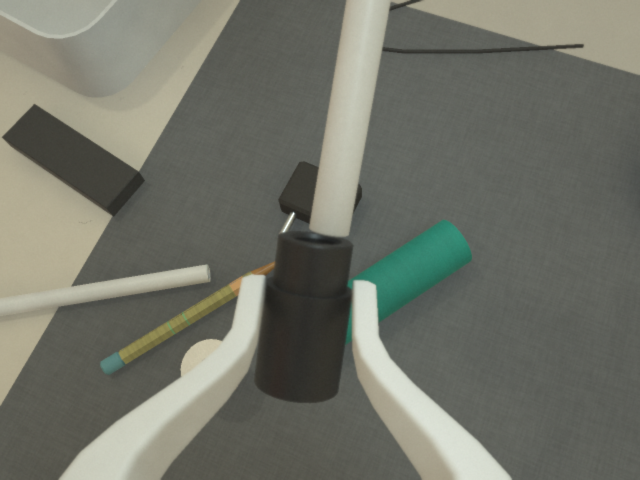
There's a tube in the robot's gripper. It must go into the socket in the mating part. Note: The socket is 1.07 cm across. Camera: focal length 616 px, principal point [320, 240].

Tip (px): [329, 231]
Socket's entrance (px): [316, 238]
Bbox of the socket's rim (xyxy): [293, 233, 338, 243]
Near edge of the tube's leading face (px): [328, 235]
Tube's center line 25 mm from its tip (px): [346, 128]
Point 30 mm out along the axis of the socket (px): [333, 109]
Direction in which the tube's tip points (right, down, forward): [-0.16, 0.96, 0.22]
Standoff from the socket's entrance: 1 mm
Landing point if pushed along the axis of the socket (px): [328, 235]
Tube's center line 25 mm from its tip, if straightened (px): [343, 128]
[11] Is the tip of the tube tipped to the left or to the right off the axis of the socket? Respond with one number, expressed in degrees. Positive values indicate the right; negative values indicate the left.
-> -1.8
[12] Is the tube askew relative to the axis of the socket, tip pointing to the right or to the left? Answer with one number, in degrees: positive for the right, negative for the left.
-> -1.8
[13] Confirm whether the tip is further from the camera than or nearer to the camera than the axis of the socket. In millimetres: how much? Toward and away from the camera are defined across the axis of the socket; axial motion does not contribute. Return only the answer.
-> 7 mm further
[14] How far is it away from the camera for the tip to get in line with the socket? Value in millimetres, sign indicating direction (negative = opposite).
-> -7
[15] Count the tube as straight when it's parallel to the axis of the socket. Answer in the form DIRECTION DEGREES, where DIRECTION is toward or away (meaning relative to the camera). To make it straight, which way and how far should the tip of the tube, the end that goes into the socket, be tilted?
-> toward 2.4
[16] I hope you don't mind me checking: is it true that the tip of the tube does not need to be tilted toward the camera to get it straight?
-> No
